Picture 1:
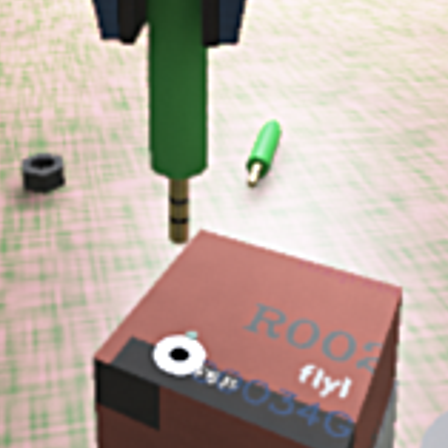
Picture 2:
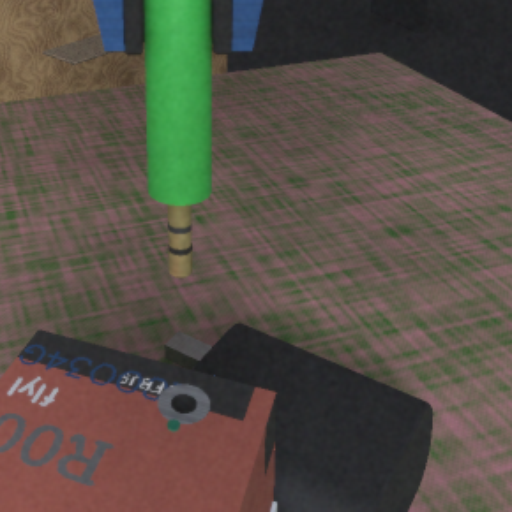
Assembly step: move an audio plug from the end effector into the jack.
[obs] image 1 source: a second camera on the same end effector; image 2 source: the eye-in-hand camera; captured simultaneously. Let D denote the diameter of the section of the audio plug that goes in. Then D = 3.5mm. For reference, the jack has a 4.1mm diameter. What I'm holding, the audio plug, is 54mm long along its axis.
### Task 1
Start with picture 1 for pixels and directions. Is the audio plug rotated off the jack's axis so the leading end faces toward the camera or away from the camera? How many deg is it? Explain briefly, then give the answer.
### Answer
If it were straight, the audio plug would be seen about 56° from end-on
It's seen about 56° from end-on
Its back end leans 56 - 56 = 0°
Final answer: 0°

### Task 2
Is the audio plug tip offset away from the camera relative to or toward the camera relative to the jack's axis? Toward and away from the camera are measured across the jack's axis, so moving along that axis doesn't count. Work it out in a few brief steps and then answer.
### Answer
Picture 1: leading end at (179, 240), jack at (179, 354)
Picture 2: leading end at (180, 273), jack at (183, 403)
Let g be the gap along the axis, d the offset away from picture 1's camera, and s the offset to the right in picture 1
s ≈ 0.2 mm
In picture 1 it looks 16.8 mm out along the axis: 0.75 g + 0.66 d = 16.8
In picture 2 it looks 17.4 mm out along the axis: 0.74 g - 0.66 d - 0.09 s = 17.4
Solving: g = 23.0 mm, d = -0.6 mm
Final answer: Toward
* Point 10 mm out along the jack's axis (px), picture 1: (178, 305)
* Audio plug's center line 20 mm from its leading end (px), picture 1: (178, 130)
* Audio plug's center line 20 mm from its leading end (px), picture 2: (179, 152)
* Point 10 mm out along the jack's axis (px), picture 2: (183, 349)
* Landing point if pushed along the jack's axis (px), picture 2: (181, 400)
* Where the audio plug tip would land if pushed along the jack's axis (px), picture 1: (180, 357)
